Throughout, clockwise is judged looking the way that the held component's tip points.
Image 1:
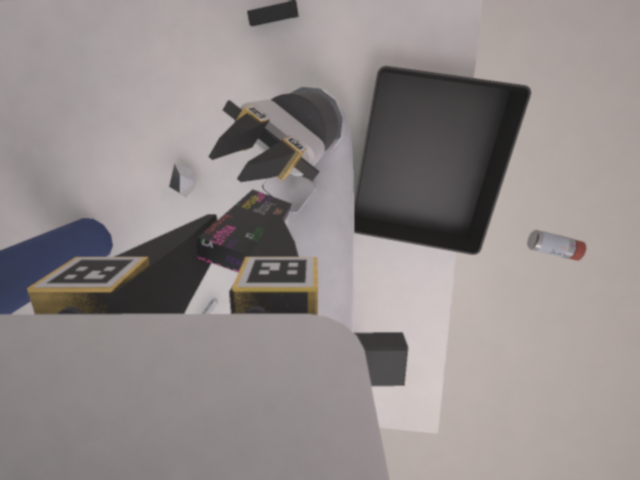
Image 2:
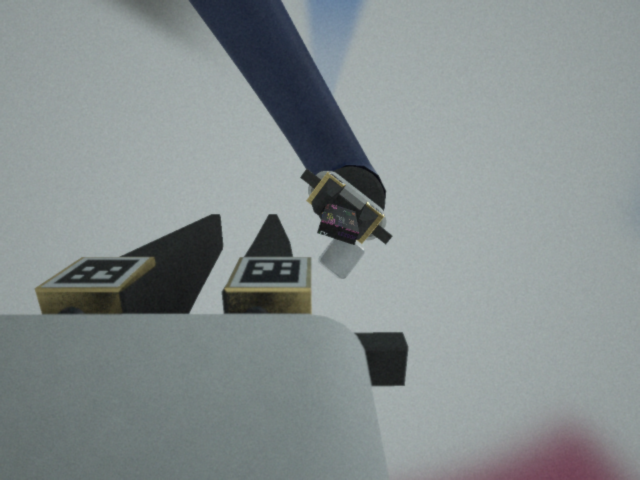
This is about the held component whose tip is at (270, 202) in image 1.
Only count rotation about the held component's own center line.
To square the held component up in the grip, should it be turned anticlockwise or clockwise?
anticlockwise
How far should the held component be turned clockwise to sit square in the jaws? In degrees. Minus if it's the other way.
-19.5
